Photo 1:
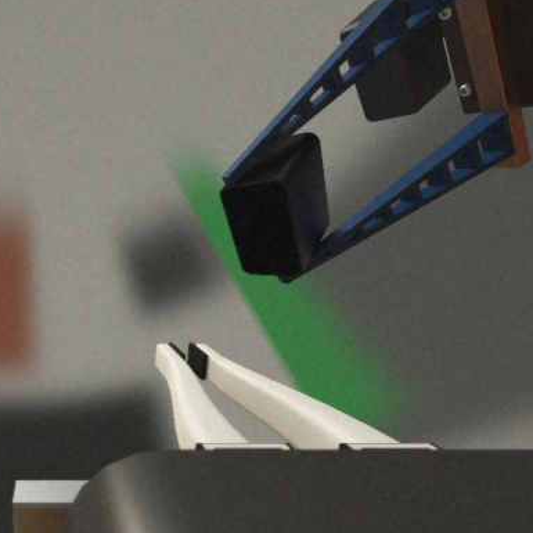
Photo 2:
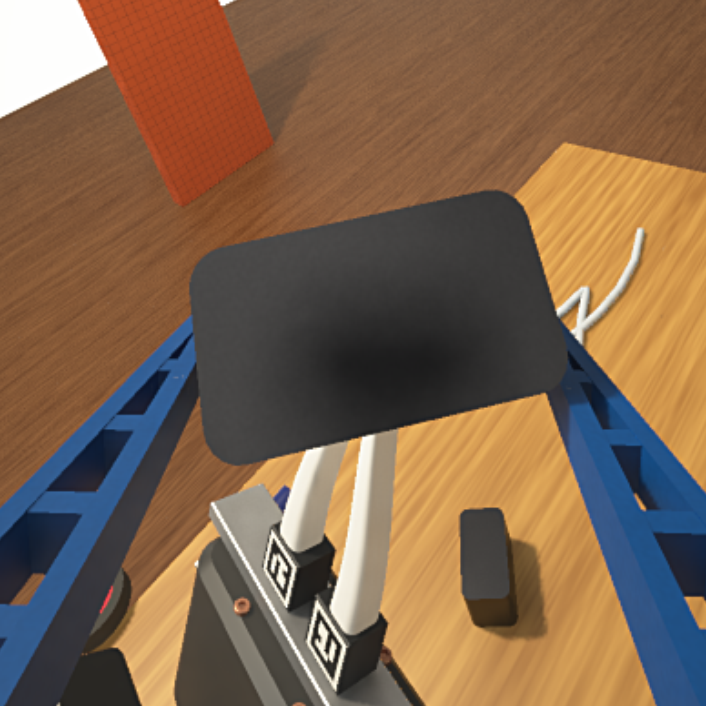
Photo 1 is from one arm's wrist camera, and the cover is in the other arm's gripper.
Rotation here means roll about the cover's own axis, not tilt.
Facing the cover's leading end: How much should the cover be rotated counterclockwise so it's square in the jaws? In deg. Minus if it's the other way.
14

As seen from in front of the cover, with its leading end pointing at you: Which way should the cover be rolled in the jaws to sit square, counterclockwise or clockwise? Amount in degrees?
Counterclockwise, 14°
